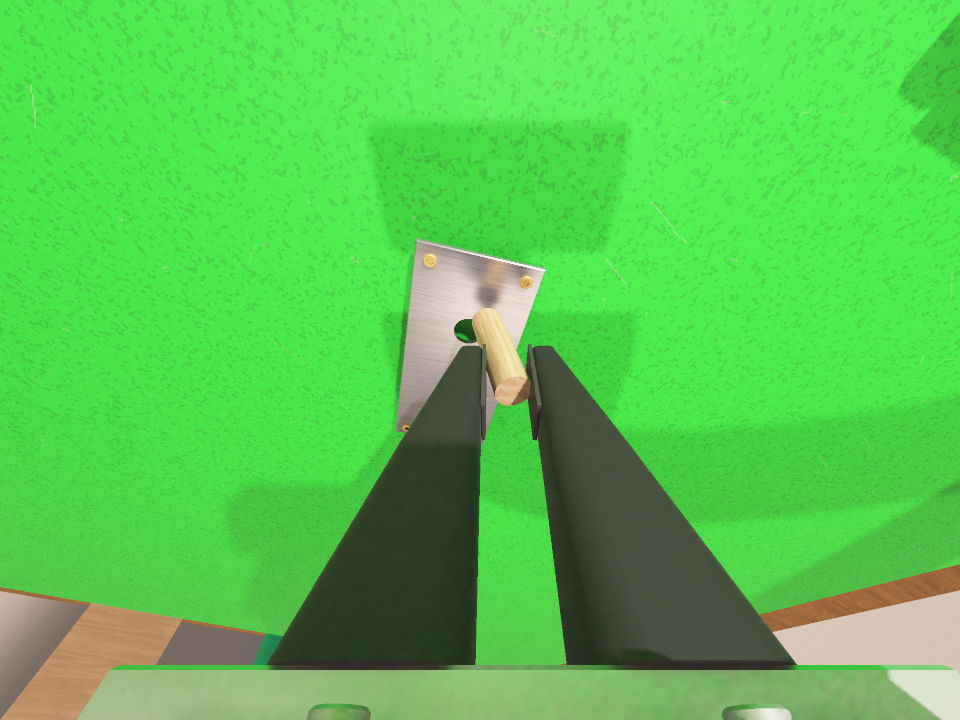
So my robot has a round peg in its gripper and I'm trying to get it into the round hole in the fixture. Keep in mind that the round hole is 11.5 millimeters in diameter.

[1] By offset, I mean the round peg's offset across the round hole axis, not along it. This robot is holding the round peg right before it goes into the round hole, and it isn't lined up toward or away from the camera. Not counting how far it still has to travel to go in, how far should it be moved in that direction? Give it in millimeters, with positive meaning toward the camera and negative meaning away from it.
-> -11 mm
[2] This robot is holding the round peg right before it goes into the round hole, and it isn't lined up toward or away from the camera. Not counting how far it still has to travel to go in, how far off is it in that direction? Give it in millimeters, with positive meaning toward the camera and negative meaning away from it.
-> +11 mm
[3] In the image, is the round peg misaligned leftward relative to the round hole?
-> No
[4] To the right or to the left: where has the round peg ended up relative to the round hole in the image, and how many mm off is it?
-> To the right, 6 mm
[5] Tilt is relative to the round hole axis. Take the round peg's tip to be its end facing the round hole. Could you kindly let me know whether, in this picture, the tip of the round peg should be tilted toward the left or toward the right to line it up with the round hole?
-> The tip should be tilted toward the right.
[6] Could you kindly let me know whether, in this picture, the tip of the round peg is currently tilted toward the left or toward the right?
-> The tip is tilted toward the left.
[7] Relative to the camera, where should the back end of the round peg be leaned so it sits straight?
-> Away from the camera
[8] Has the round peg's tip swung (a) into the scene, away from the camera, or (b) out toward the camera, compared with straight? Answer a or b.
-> a
